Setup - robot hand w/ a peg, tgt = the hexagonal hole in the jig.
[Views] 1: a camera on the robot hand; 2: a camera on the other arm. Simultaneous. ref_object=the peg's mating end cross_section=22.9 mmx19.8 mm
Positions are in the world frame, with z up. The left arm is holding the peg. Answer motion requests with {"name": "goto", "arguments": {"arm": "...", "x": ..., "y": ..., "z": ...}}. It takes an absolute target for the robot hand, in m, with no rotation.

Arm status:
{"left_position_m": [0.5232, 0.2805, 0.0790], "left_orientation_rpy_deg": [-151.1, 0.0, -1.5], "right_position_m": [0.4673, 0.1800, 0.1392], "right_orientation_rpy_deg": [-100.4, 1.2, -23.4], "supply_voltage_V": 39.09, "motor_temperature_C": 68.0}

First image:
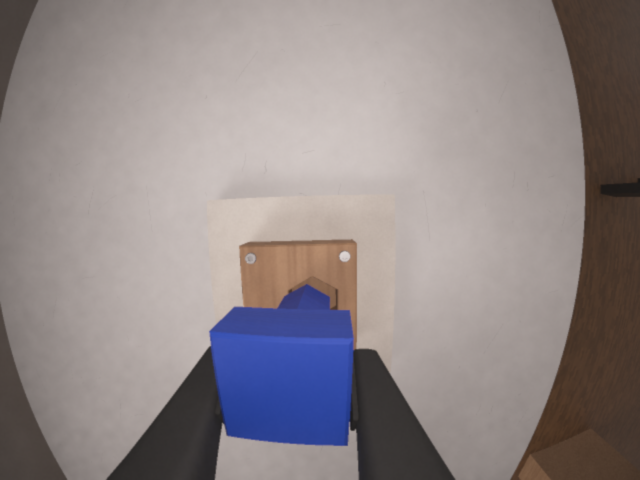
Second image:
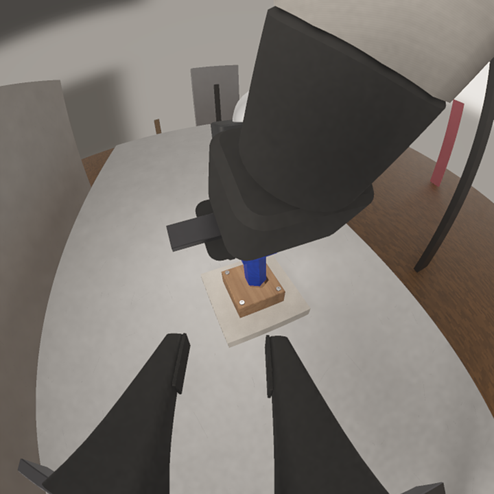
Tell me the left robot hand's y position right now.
0.2805 m
